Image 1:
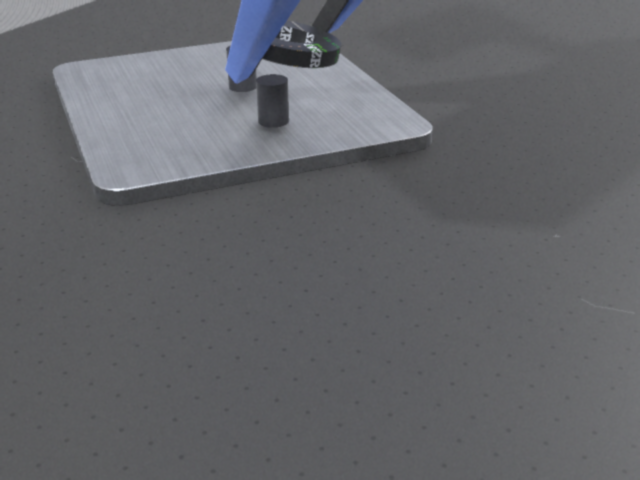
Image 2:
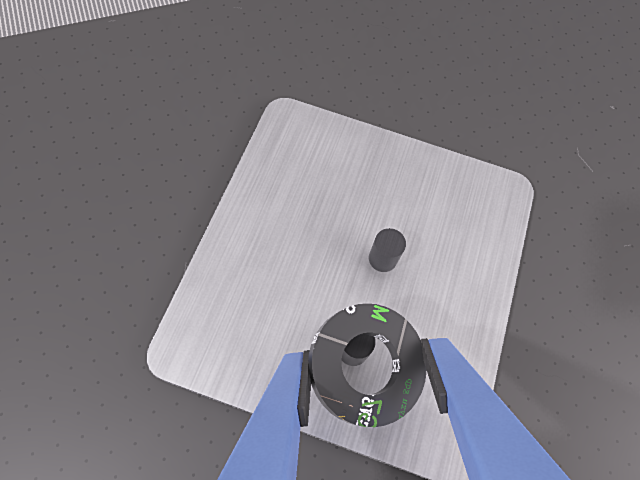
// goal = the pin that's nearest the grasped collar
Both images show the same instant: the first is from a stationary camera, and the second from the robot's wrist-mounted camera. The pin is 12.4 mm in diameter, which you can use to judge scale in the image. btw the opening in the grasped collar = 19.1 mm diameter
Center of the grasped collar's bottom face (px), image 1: (287, 50)
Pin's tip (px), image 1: (271, 79)
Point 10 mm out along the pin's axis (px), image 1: (270, 54)
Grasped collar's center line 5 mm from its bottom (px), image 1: (290, 37)
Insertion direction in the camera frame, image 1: [0.01, 0.86, 0.52]
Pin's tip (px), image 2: (358, 341)
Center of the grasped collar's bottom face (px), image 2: (364, 364)
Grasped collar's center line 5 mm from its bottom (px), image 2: (369, 363)
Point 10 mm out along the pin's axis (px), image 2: (362, 335)
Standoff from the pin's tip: 14.0 mm
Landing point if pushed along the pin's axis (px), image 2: (359, 370)
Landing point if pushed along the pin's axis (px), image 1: (289, 86)

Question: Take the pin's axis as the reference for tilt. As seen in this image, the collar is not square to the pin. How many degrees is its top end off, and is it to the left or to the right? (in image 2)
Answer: 10 degrees, to the right

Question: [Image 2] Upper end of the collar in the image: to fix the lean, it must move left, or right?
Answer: left

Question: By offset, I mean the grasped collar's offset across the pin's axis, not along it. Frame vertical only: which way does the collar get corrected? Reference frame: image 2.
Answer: Toward the top

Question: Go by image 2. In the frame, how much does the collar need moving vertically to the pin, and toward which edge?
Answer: 10.3 mm, toward the top edge

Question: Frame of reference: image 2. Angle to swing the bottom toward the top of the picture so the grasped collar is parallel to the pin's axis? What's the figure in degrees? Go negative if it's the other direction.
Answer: -6

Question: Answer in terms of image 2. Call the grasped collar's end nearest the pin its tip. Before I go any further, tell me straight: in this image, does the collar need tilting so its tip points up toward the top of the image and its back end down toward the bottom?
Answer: No
